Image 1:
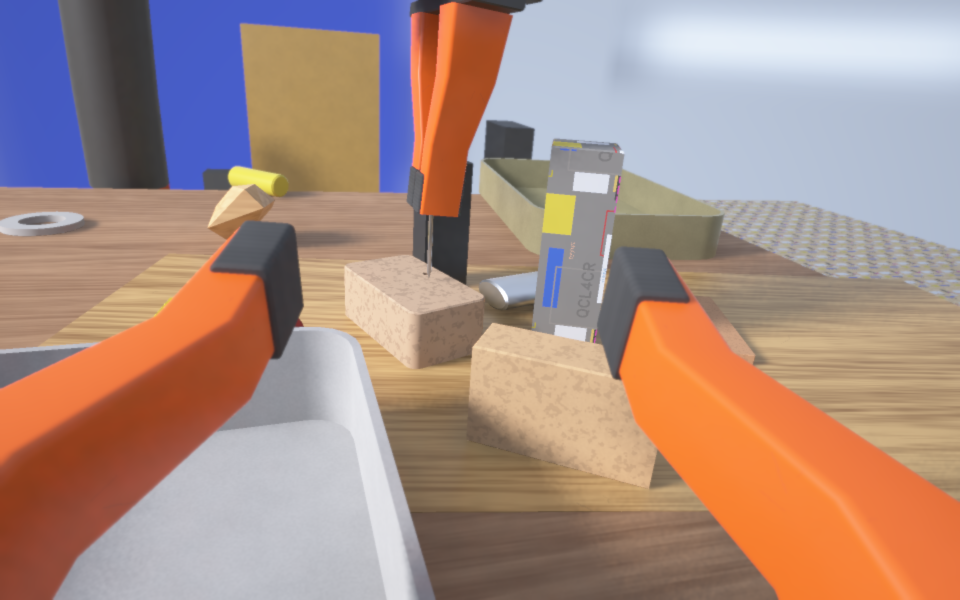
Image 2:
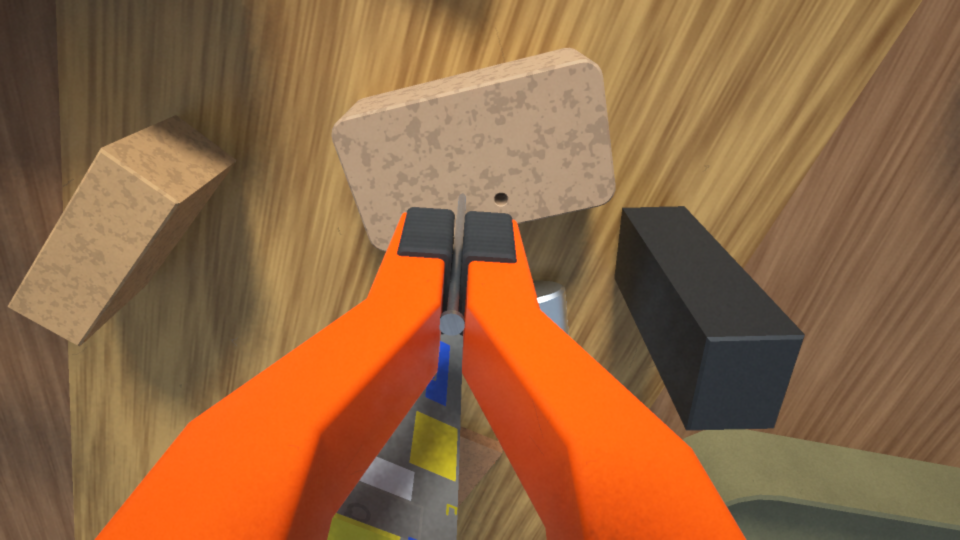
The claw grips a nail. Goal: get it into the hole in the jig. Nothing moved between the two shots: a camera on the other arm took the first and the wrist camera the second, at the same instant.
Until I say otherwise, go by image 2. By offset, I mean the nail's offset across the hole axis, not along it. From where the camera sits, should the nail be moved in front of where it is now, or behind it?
behind
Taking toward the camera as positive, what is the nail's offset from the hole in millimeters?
2.6 mm
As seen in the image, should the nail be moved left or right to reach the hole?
Right
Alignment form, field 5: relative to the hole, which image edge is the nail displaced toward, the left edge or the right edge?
Left edge
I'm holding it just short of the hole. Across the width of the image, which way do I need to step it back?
To the right.
